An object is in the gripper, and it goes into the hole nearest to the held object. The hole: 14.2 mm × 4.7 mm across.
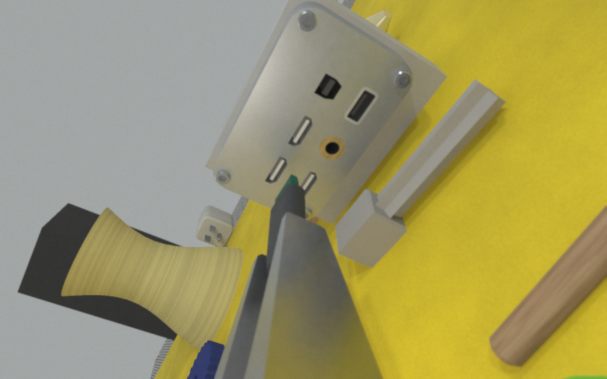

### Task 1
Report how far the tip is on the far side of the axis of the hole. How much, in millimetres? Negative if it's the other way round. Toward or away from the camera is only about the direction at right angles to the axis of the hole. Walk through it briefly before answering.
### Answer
Tip at [287, 188], hole at [277, 171]
Gap along the axis ≈ 12.2 mm
Pushed straight in, it lands at [288, 173]
Its miss has a component of 1.4 px to the far side
Scale that way ≈ 1.98 px/mm
Offset = 1.4 / 1.98 = 0.7 mm
=> +0.7
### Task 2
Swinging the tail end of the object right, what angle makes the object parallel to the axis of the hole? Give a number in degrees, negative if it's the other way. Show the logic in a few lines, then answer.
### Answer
Tip at [287, 188]
10 mm back along its center line: [287, 203]
If it were straight, that would be at [287, 203]
The difference has a component of 0.0 px left
At about 2.6 px/mm, that's 0.0 / 2.6 = 0.0 mm
Its tail end leans asin(0.0 / 10) = 0° that way
=> 0
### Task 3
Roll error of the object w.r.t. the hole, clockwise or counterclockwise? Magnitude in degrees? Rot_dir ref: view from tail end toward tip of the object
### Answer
counterclockwise, 1°
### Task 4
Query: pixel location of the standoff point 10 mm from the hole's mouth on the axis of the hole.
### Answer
[276, 183]
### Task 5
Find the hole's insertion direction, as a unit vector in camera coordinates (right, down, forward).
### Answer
[-0.01, -0.56, 0.83]
